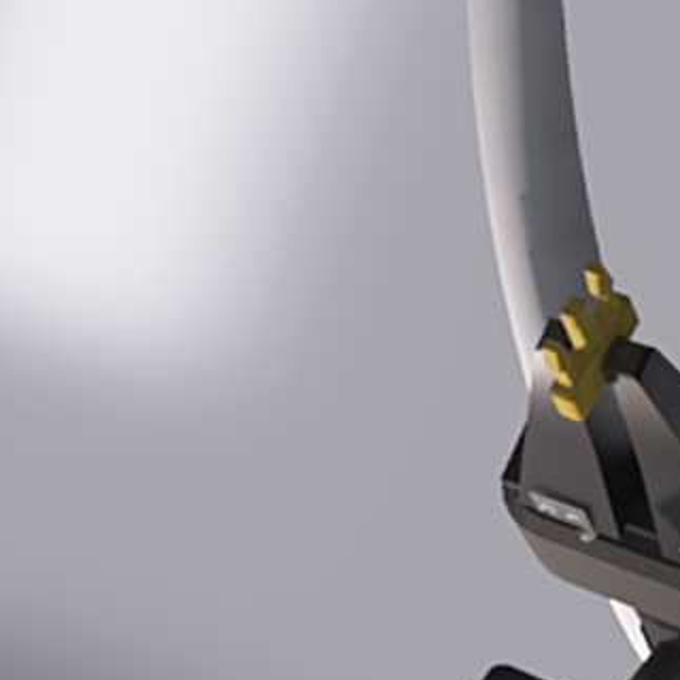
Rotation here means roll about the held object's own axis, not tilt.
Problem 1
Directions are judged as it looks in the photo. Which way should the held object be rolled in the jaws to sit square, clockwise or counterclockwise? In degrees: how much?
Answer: 5° counterclockwise

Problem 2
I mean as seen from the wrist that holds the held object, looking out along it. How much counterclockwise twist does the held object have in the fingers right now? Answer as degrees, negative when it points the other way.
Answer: 5
